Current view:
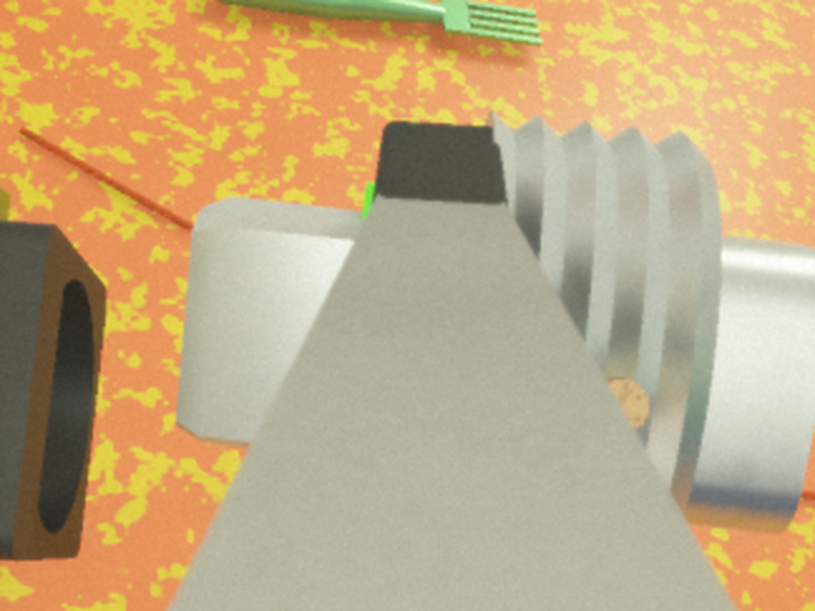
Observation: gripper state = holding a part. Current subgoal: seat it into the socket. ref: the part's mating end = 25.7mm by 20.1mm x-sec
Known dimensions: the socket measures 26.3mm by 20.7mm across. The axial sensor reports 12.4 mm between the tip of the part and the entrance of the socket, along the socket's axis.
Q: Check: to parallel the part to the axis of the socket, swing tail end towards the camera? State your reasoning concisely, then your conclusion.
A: If it were straight, the part would be seen about 83° from end-on
It's seen about 81° from end-on
Its tail end leans 83 - 81 = 2° towards the camera, so its leading end points away from the camera
Final answer: No
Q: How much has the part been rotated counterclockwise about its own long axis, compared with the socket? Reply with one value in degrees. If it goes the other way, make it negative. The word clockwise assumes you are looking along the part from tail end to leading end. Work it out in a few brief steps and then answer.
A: Across its leading end, its midline runs from (185, 423) to (204, 206)
Matched to the socket, that would run from (179, 426) to (210, 210)
So it's rolled about 21° counterclockwise
Final answer: 21
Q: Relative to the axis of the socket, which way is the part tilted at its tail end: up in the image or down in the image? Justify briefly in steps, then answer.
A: Leading end at (195, 317)
50 mm back along its center line: (676, 373)
If it were straight, that would be at (673, 353)
The difference has a component of 20.6 px down in the image
At about 9.62 px/mm, that's 20.6 / 9.62 = 2.1 mm
Its tail end leans asin(2.1 / 50) = 2° that way, so its leading end points up in the image
Final answer: Down
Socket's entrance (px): (66, 405)
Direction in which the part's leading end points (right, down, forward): [-0.99, -0.12, 0.01]
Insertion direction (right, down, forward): [-1.00, -0.08, -0.03]
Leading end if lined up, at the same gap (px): (187, 414)
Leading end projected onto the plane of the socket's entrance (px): (74, 307)
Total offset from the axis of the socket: 10.1 mm
